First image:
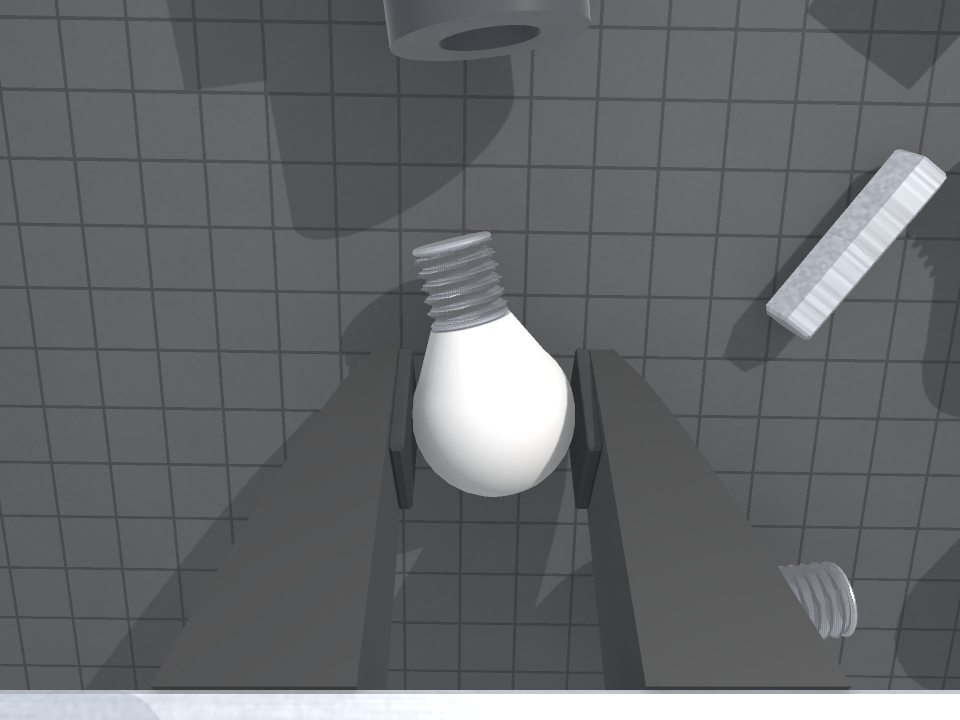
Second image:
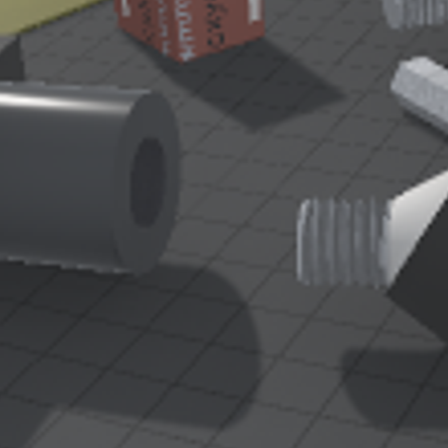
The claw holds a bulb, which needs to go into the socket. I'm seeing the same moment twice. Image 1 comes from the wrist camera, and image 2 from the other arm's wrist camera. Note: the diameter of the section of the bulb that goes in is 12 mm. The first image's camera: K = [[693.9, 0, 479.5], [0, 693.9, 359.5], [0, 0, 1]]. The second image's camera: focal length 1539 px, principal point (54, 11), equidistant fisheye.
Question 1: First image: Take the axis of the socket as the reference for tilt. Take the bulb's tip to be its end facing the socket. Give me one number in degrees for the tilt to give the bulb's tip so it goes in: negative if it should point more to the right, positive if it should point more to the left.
-7°
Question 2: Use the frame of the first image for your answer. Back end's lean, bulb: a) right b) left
a
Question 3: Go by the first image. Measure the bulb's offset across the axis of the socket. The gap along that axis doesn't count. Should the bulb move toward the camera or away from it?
toward
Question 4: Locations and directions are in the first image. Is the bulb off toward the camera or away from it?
away
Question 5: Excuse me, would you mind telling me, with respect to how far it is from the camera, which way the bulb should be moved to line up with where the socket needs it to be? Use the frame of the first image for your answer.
Nearer the camera
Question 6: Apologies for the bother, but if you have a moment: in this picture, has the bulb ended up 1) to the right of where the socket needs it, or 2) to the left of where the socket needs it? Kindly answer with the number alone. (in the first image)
2
